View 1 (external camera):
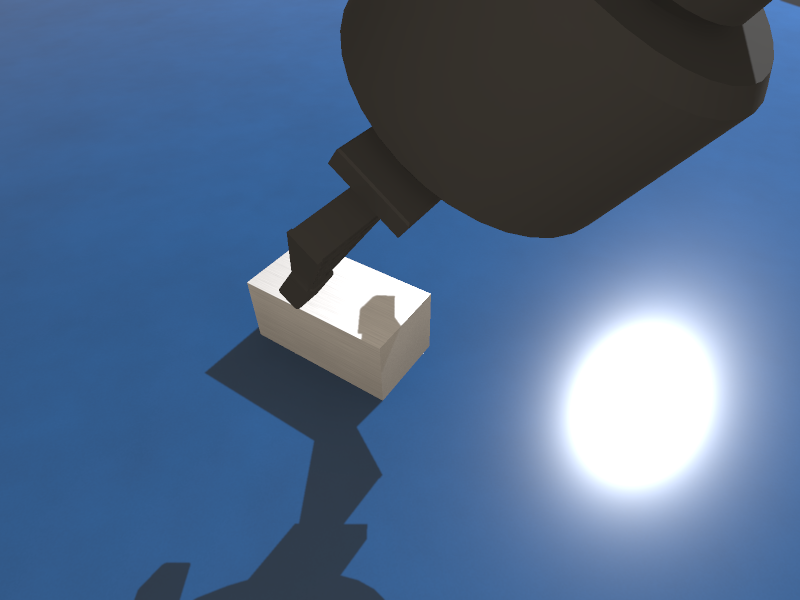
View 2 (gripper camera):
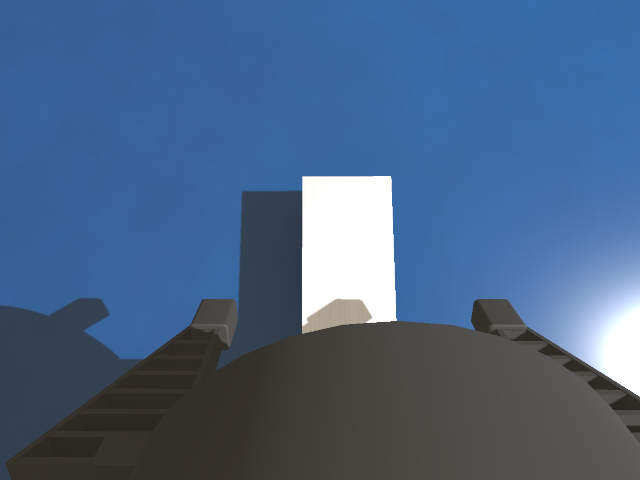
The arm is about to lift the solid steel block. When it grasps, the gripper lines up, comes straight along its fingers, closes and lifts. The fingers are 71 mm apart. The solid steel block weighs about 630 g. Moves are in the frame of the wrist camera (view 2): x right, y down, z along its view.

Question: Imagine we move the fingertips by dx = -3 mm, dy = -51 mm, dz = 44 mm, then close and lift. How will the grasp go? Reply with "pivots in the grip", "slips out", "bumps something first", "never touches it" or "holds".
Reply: never touches it

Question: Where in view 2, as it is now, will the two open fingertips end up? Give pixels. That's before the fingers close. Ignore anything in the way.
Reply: (249, 166) and (428, 166)

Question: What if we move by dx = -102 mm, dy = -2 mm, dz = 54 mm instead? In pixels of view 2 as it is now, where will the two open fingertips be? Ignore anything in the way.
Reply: (17, 287) and (186, 287)

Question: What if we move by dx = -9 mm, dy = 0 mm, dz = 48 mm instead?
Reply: (235, 293) and (410, 293)

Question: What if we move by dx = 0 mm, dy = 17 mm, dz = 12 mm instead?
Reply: (243, 355) and (460, 356)
